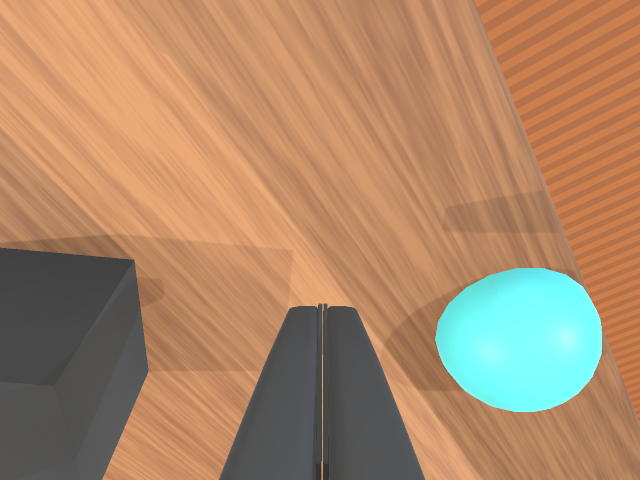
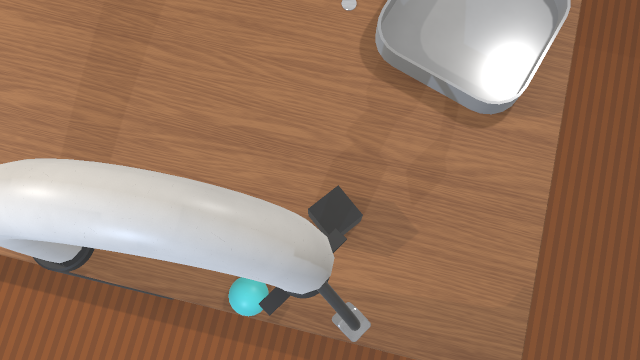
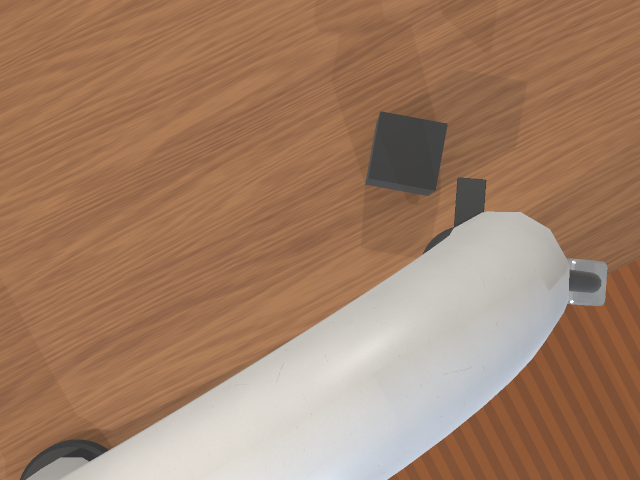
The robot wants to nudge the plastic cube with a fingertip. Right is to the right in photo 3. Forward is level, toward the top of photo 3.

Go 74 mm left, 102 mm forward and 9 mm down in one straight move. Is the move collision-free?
No.
